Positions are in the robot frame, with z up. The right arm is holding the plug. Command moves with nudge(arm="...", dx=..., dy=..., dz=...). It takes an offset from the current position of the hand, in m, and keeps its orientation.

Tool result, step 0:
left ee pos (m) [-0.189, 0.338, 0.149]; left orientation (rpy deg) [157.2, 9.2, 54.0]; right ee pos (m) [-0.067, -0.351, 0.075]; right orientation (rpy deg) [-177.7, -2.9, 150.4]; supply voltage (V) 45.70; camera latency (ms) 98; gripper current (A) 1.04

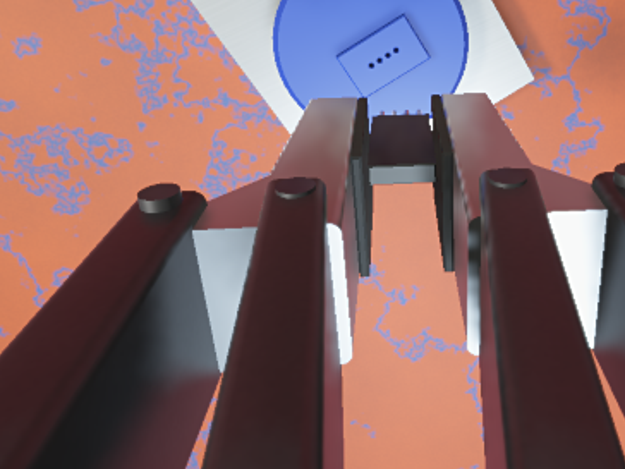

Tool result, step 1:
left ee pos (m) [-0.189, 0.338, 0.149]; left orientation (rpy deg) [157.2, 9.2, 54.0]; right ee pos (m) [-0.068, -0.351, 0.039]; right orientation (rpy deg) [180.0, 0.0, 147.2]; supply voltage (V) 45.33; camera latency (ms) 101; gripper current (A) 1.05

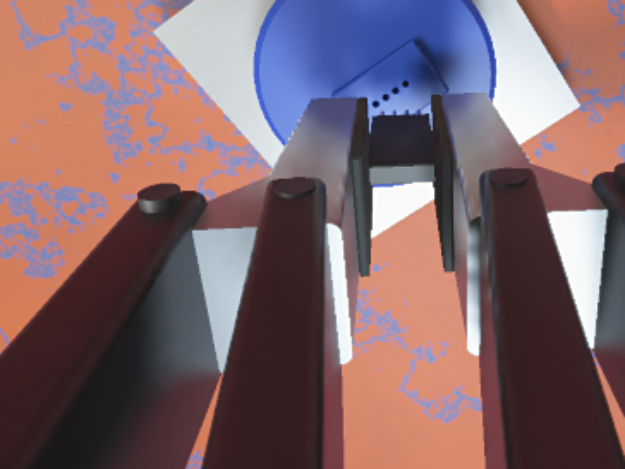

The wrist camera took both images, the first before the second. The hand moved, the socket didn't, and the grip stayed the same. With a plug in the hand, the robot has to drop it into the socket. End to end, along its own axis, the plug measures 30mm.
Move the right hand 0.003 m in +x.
nudge(arm="right", dx=0.003, dy=0.000, dz=0.000)
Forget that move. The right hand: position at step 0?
[-0.067, -0.351, 0.075]
